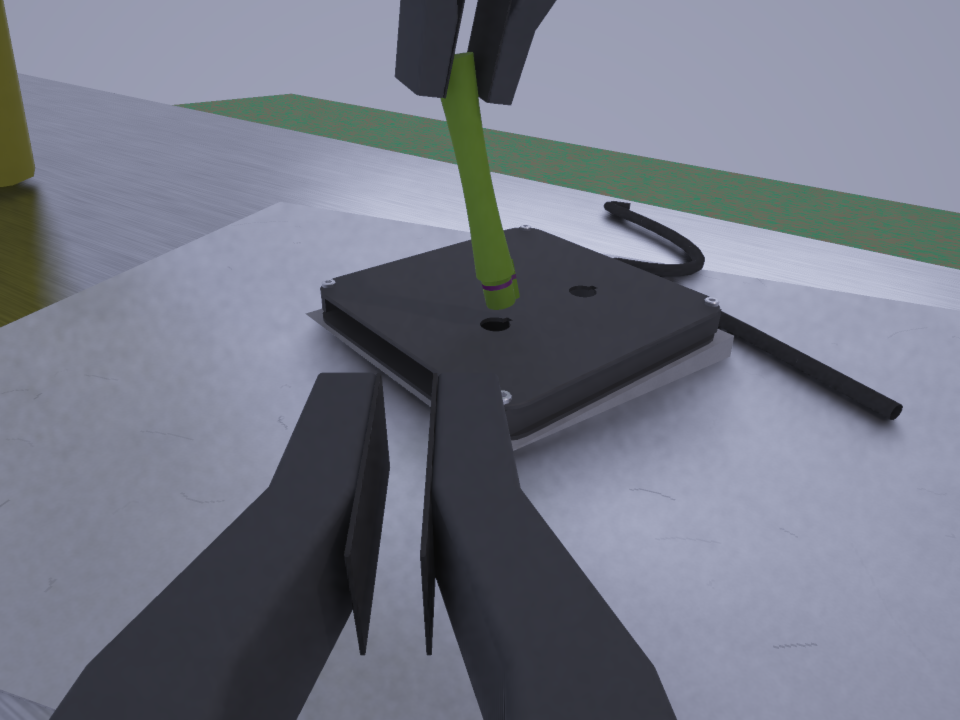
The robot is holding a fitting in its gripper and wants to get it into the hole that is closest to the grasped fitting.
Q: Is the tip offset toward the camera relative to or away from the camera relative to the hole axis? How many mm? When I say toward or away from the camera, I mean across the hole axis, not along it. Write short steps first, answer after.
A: Tip at [501, 303], hole at [495, 324]
Gap along the axis ≈ 7.6 mm
Pushed straight in, it lands at [500, 322]
Its miss has a component of 1.6 px away from the camera
Scale that way ≈ 1.31 px/mm
Offset = 1.6 / 1.31 = 1.2 mm
Answer: 1.2 mm away
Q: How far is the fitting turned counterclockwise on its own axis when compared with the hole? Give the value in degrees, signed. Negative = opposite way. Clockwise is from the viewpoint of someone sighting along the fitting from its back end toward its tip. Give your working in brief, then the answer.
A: Across its tip, its midline runs from [486, 309] to [515, 297]
Matched to the hole, that would run from [488, 310] to [513, 296]
So it's rolled about 13° clockwise
Answer: -13
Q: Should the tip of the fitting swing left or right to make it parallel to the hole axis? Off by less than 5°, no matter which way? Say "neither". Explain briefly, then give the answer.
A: Tip at [501, 303]
50 mm back along its center line: [472, 160]
If it were straight, that would be at [506, 157]
The difference has a component of 34.5 px left
At about 3.22 px/mm, that's 34.5 / 3.22 = 10.7 mm
Its back end leans asin(10.7 / 50) = 12° that way, so its tip points right
Answer: Left
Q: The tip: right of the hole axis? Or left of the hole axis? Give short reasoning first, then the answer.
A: Tip at [501, 303], hole at [495, 324]
Gap along the axis ≈ 7.6 mm
Pushed straight in, it lands at [500, 322]
Its miss has a component of 5.2 px right
Scale that way ≈ 2.86 px/mm
Offset = 5.2 / 2.86 = 1.8 mm
Answer: Right
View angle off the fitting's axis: 66°
